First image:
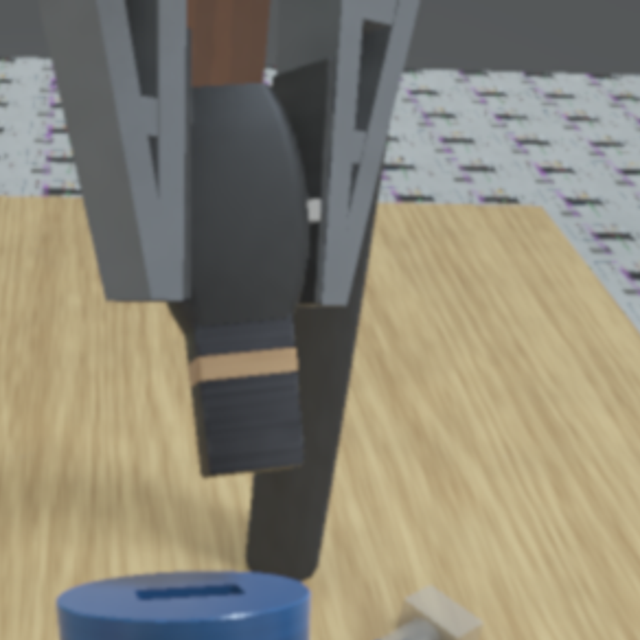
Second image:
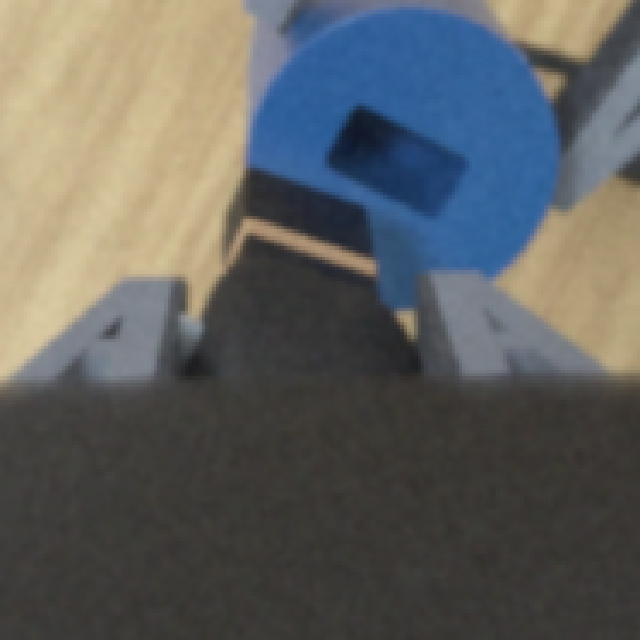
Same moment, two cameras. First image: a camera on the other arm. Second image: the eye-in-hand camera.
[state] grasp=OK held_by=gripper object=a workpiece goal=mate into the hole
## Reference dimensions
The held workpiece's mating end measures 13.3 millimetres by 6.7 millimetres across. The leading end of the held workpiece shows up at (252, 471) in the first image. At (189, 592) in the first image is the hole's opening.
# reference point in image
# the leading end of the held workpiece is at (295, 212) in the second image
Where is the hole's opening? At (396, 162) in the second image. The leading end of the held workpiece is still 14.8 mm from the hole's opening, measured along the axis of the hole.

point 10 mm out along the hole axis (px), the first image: (186, 515)
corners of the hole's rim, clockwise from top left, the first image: (133, 589), (237, 583), (247, 594), (138, 600)
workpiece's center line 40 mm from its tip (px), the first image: (218, 138)
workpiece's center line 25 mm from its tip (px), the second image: (302, 344)
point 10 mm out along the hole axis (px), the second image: (404, 191)
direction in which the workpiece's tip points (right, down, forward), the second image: [-0.01, -0.58, 0.81]
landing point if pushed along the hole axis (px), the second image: (293, 168)
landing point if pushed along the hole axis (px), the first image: (253, 580)
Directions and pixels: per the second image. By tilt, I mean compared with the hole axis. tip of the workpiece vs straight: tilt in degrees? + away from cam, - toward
-9°
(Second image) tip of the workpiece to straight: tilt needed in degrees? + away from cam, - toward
+9°
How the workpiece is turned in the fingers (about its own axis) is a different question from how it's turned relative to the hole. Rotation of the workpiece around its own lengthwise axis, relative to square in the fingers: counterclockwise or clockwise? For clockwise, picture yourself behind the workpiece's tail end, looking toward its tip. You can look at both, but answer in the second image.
clockwise
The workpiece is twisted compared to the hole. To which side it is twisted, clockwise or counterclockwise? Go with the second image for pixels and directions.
Counterclockwise
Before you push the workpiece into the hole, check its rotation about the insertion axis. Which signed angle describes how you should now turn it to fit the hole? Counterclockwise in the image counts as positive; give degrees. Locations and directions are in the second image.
-5°
